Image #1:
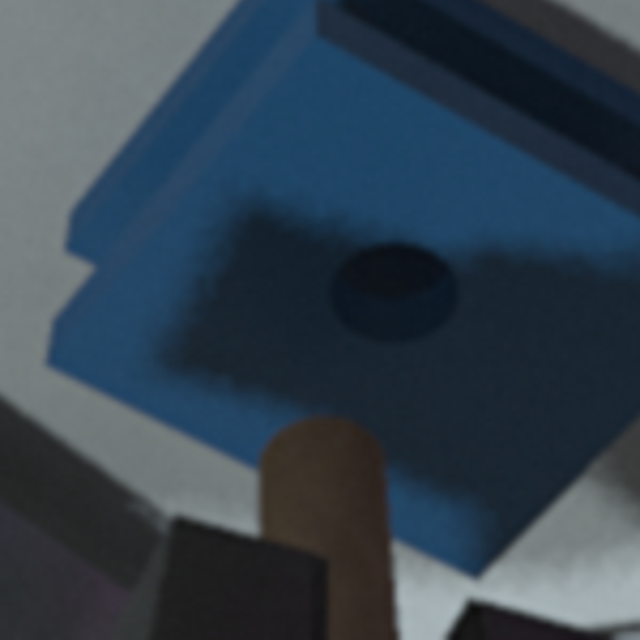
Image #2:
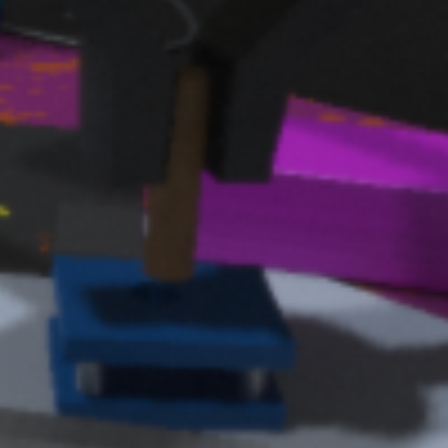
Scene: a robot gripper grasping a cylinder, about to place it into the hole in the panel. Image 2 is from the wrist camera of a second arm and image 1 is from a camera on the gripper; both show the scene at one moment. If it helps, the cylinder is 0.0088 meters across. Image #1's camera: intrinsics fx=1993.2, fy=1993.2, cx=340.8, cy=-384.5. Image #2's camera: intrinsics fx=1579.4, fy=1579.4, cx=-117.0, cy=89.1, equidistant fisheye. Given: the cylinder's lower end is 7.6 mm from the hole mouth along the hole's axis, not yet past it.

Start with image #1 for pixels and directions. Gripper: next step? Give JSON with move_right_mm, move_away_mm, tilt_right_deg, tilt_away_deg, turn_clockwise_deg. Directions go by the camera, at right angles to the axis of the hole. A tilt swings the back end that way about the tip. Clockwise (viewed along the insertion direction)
{"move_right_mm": 5.4, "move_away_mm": -7.7, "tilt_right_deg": -2, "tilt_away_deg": 4, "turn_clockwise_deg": 0}
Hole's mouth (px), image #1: [394, 293]
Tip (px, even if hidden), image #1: [321, 462]
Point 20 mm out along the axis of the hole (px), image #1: [407, 525]
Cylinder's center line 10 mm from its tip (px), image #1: [326, 577]
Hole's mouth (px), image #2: [155, 293]
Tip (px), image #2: [167, 274]
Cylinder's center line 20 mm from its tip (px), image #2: [177, 158]
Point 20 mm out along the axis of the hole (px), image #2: [167, 185]
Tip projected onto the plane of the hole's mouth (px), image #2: [162, 315]
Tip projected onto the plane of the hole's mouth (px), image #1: [321, 379]
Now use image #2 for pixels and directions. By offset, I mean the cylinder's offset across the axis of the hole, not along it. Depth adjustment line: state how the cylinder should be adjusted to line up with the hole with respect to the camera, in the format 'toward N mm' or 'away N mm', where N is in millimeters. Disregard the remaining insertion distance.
away 9.3 mm
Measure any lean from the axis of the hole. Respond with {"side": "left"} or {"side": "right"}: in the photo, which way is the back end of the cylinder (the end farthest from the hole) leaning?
{"side": "left"}
